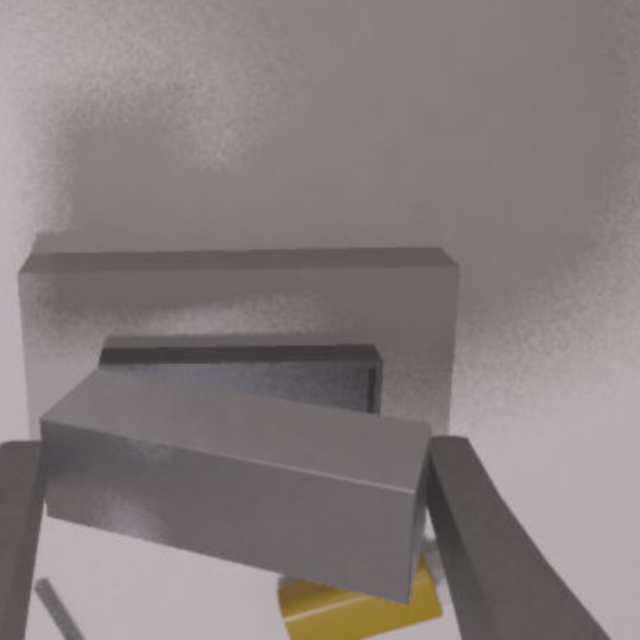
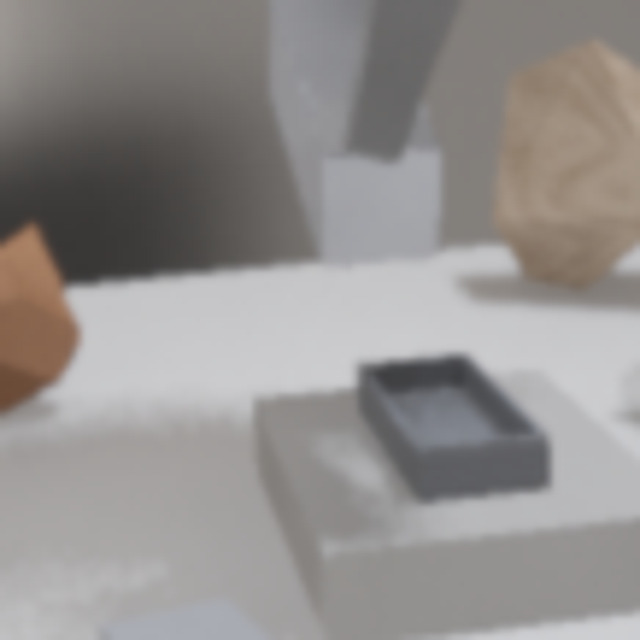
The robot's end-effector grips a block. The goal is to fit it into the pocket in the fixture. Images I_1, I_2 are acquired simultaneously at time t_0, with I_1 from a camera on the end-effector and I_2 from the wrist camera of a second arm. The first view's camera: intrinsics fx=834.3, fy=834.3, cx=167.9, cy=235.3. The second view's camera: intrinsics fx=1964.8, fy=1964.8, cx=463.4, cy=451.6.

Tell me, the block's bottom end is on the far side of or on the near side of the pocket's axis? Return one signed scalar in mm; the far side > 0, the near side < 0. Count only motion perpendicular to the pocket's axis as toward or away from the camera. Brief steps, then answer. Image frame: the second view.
The second view: leading end at [348, 172], pocket at [444, 395]
The first view: leading end at [251, 441], pocket at [239, 408]
Let g be the gap along the axis, d the offset away from the second view's camera, and s the offset to the right in the second view
s ≈ -14.2 mm
In the second view it looks 38.6 mm out along the axis: 0.97 g + 0.25 d + 0.01 s = 38.6
In the first view it looks 1.2 mm across the axis (right is positive): 0.96 d - 0.28 s = 1.2
Solving: g = 40.7 mm, d = -2.9 mm
Final answer: -2.9
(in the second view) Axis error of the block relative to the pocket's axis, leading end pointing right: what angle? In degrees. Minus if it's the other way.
-4
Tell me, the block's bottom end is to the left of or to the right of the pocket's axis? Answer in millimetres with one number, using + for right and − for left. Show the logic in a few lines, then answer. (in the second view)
Leading end at [348, 172], pocket at [444, 395]
Gap along the axis ≈ 40.7 mm
Pushed straight in, it lands at [364, 404]
Its miss has a component of 81.0 px left
Scale that way ≈ 5.69 px/mm
Offset = 81.0 / 5.69 = 14.2 mm
Final answer: -14.2
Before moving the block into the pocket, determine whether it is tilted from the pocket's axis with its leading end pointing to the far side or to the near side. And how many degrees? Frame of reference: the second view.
far side, 21°
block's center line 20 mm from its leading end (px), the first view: [211, 505]
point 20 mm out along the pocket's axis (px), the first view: [245, 455]
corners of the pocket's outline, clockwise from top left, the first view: [104, 371], [375, 367], [372, 445], [108, 448]
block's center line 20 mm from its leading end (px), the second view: [349, 64]
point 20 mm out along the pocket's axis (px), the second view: [438, 284]
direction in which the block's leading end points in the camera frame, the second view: [-0.04, 0.79, 0.61]
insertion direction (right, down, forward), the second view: [0.05, 0.96, 0.28]
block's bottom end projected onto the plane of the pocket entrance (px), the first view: [237, 348]
